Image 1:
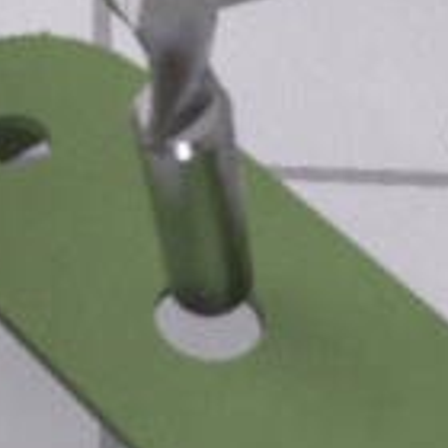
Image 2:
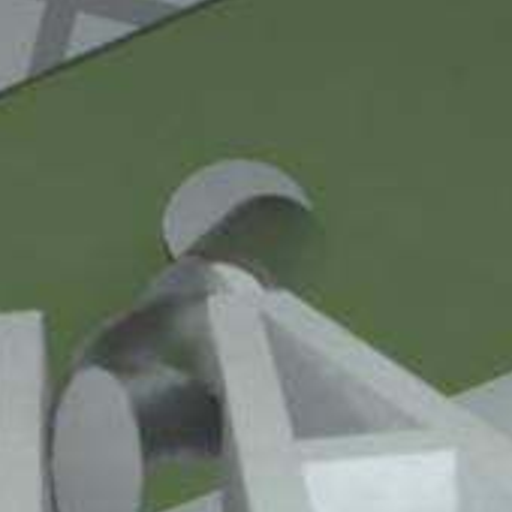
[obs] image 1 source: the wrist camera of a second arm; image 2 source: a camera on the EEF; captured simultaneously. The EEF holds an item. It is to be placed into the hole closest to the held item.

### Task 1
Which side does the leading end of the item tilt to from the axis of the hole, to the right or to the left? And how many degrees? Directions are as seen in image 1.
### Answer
Right, 9.8°

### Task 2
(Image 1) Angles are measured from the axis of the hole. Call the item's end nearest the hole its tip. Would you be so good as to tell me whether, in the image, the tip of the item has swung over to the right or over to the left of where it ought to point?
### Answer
It has swung 9.8° over to the right.

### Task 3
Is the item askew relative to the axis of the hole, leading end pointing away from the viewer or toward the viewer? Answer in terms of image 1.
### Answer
Away

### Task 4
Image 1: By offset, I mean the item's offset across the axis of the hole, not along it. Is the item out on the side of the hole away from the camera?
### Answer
Yes

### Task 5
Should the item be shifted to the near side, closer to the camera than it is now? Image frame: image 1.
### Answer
Yes
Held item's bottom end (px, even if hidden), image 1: [211, 282]
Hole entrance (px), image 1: [209, 315]
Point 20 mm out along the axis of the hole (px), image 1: [237, 190]
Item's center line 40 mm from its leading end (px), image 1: [173, 72]
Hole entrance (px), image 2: [238, 231]
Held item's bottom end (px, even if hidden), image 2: [271, 252]
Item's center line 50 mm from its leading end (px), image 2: [179, 364]
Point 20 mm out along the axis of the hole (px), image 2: [244, 342]
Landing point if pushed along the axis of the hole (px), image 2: [270, 240]
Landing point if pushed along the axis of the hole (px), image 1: [208, 296]
